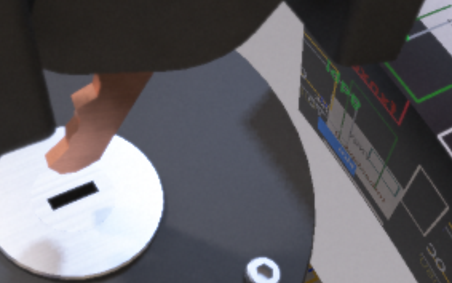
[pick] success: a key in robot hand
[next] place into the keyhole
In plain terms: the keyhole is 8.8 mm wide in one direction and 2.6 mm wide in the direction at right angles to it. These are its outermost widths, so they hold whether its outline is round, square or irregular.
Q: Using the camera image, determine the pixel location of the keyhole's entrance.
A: [73, 195]
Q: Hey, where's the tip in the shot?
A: [66, 167]
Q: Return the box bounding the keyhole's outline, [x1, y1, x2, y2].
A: [46, 180, 99, 211]
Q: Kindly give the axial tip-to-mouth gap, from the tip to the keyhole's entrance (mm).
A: 9.9
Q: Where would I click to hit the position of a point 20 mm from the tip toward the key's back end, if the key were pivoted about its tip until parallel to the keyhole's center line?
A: [69, 79]
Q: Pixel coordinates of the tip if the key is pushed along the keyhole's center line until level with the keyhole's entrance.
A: [65, 200]
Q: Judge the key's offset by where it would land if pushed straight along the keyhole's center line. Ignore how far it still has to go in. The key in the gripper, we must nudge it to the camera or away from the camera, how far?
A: Away from the camera, 1.0 mm.
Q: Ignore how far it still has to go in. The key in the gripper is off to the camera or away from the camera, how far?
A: To the camera, 1.0 mm.
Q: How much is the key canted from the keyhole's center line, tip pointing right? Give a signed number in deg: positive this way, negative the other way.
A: -13
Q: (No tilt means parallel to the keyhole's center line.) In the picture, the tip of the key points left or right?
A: left
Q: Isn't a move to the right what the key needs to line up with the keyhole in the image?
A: Yes
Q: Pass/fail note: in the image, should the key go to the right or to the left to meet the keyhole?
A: To the right
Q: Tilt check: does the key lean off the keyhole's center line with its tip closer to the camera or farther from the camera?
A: Farther
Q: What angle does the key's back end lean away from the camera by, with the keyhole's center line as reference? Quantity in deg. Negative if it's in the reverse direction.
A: -4
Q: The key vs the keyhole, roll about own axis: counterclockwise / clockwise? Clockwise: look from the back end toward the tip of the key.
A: Clockwise
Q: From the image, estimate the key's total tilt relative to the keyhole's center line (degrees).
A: 14
